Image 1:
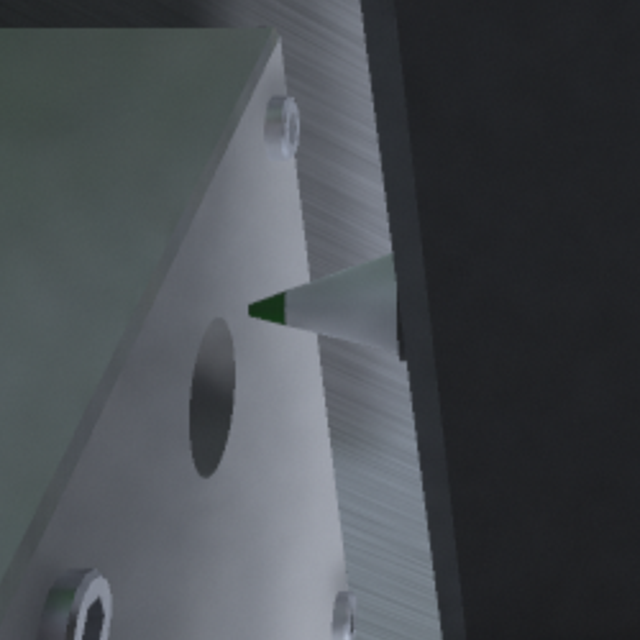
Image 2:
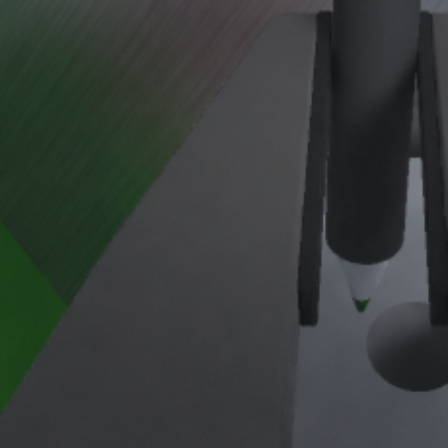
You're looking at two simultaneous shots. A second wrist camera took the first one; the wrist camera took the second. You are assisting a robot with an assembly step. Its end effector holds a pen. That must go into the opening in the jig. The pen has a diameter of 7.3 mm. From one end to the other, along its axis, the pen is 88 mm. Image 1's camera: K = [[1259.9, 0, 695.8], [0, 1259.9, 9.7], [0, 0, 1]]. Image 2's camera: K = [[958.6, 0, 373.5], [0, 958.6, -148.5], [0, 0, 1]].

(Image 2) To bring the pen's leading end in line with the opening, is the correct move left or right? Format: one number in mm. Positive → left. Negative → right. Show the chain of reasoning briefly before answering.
Leading end at x=360, y=309, opening at x=416, y=344
Gap along the axis ≈ 2.4 mm
Pushed straight in, it lands at x=360, y=327
Its miss has a component of 56.7 px left
Scale that way ≈ 10.53 px/mm
Offset = 56.7 / 10.53 = 5.4 mm
Answer: -5.4

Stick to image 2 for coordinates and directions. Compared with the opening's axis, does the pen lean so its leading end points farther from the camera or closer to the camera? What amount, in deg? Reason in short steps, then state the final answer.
Leading end at x=360, y=309
30 mm back along its center line: x=375, y=35
If it were straight, that would be at x=366, y=52
The difference has a component of 19.2 px farther from the camera
At about 7.41 px/mm, that's 19.2 / 7.41 = 2.6 mm
Its rear end leans asin(2.6 / 30) = 5° that way, so its leading end points closer to the camera
Answer: closer, 5°

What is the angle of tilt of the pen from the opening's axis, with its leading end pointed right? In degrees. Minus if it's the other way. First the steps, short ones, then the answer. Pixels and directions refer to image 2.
Leading end at x=360, y=309
30 mm back along its center line: x=375, y=35
If it were straight, that would be at x=366, y=52
The difference has a component of 7.3 px right
At about 12.11 px/mm, that's 7.3 / 12.11 = 0.6 mm
Its rear end leans asin(0.6 / 30) = 1° that way, so its leading end points left
Answer: -1

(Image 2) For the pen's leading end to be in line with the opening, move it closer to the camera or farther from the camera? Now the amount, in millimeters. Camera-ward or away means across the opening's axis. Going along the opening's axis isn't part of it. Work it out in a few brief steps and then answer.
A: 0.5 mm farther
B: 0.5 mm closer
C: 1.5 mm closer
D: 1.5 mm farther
Image 2: leading end at x=360, y=309, opening at x=416, y=344
Image 1: leading end at x=249, y=310, opening at x=213, y=396
Let g be the gap along the axis, d the offset away from image 2's camera, and s the offset to the right in image 2
s ≈ -5.4 mm
In image 2 it looks 2.5 mm out along the axis: 0.61 g + 0.79 d + 0.03 s = 2.5
In image 1 it looks 1.6 mm out along the axis: 0.96 g + 0.19 d + 0.18 s = 1.6
Solving: g = 2.4 mm, d = 1.5 mm
Answer: C
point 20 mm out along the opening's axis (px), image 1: x=541, y=387
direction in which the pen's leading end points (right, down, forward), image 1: [-0.99, 0.02, -0.17]
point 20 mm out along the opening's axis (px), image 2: x=425, y=185
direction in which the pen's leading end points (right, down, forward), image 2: [-0.04, 0.94, 0.35]
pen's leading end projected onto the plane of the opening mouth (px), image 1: x=208, y=311
